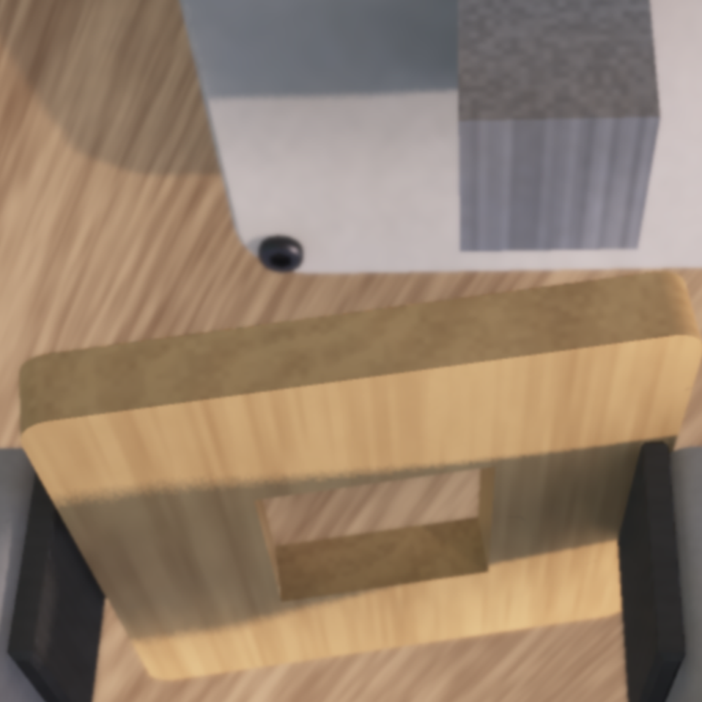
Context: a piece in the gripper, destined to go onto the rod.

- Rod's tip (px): x=553, y=189
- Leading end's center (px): x=371, y=479
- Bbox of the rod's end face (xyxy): [458, 116, 660, 252]
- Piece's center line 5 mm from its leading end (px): x=379, y=531
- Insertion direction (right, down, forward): [0.01, -0.90, 0.43]
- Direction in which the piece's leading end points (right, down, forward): [-0.15, -0.89, 0.43]
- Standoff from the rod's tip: 32.4 mm
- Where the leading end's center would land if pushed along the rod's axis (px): x=379, y=183
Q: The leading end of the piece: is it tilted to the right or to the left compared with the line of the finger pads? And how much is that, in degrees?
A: Left, 9°
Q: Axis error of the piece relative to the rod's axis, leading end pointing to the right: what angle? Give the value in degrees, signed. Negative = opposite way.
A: -9
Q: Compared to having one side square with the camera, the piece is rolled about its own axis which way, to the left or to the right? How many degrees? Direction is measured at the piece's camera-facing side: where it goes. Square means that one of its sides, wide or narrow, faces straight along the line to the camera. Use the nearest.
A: Right, 1°
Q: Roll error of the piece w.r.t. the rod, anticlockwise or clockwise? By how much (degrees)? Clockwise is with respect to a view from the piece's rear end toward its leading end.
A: Clockwise, 1°
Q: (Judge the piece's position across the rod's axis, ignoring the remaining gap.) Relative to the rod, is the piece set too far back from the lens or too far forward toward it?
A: Too far forward toward the lens, 1.2 mm.
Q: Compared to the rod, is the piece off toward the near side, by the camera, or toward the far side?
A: Toward the near side, 1.2 mm.
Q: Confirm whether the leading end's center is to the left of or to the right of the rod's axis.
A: Left
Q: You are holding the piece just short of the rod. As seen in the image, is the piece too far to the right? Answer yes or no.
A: No
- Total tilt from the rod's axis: 9°
